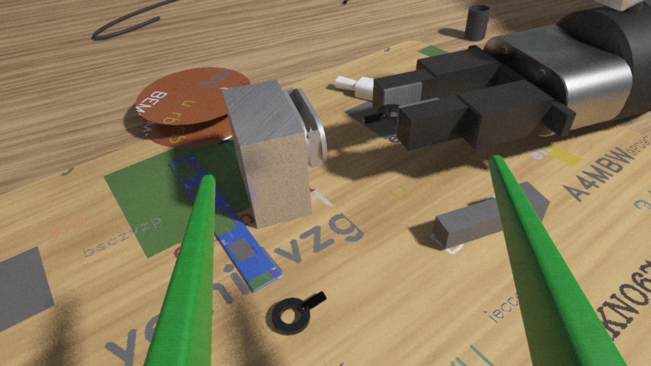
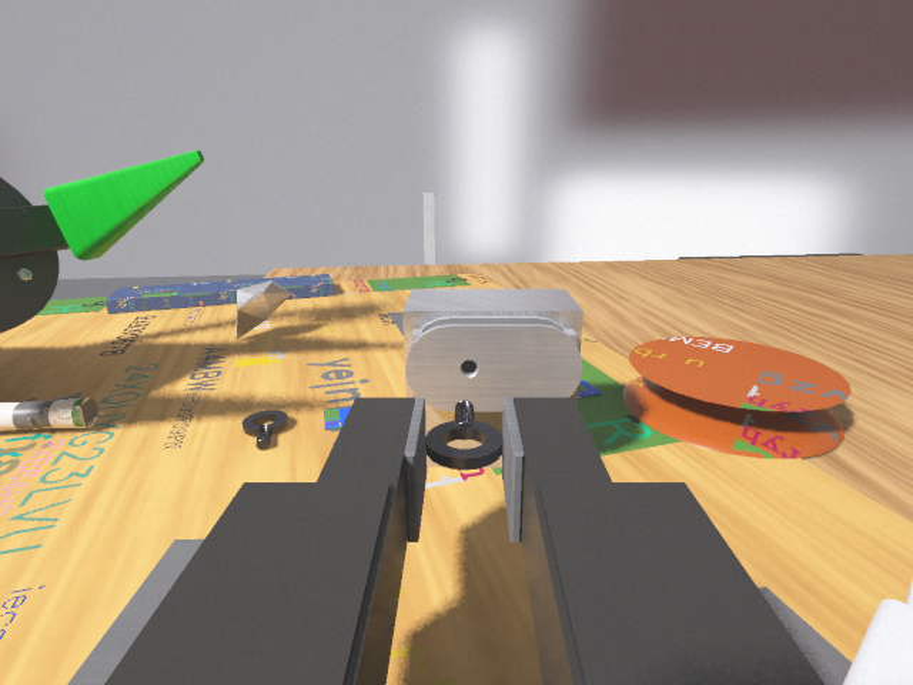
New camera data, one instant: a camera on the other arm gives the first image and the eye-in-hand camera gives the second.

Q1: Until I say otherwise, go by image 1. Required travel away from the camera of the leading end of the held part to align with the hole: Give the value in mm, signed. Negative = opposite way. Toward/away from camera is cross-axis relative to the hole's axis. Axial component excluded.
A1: 1

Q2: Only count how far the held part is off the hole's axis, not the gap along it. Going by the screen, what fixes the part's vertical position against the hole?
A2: Bring it higher

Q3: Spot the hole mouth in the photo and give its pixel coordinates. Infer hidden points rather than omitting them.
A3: (315, 129)

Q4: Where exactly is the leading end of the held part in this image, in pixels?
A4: (362, 121)

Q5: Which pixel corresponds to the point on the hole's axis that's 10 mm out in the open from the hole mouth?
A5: (332, 126)

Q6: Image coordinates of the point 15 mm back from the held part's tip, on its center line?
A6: (387, 115)

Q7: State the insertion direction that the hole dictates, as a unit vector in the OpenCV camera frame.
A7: [-0.95, 0.24, -0.21]

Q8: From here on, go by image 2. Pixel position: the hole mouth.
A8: (469, 368)

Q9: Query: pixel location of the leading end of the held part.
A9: (464, 408)

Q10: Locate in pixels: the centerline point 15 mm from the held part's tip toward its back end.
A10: (464, 436)

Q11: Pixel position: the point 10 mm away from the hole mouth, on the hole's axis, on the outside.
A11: (469, 381)

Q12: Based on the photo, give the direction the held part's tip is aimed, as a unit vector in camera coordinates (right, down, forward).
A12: [0.00, -0.31, 0.95]

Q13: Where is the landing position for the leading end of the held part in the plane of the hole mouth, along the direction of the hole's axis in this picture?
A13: (464, 369)

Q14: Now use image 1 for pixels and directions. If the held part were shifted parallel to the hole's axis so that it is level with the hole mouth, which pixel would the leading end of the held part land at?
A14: (316, 131)
